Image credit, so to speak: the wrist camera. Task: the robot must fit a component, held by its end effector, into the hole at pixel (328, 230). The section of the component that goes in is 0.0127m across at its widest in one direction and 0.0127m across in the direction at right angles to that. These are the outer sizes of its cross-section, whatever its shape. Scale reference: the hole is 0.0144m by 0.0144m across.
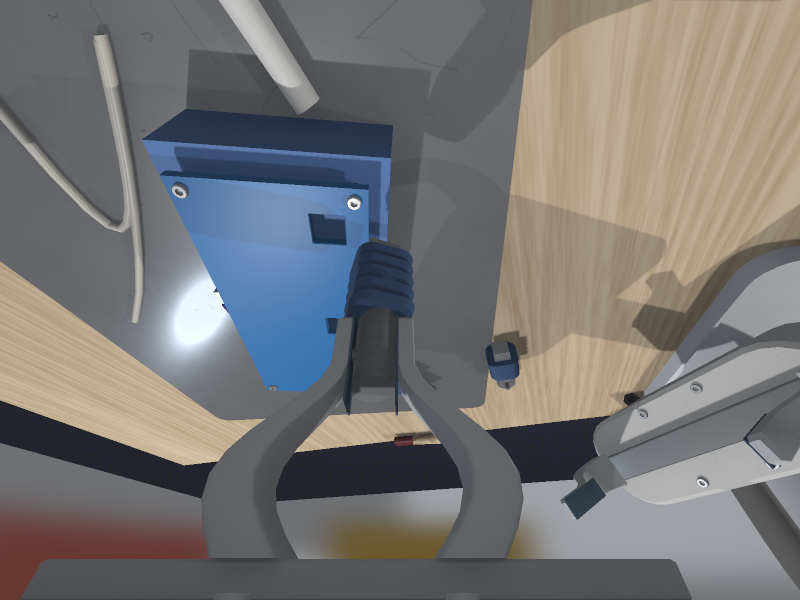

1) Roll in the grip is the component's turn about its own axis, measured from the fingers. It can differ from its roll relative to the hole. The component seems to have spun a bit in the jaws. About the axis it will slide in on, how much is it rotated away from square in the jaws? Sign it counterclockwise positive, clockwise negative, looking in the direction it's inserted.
-19°

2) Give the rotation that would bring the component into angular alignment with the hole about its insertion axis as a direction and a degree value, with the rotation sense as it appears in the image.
anticlockwise 15 deg

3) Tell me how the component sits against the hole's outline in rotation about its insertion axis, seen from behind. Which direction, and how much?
Clockwise, 15 degrees

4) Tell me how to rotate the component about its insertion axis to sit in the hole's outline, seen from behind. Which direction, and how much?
Counterclockwise, 15 degrees

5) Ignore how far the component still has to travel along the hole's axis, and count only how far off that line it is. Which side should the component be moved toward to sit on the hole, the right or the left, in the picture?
left
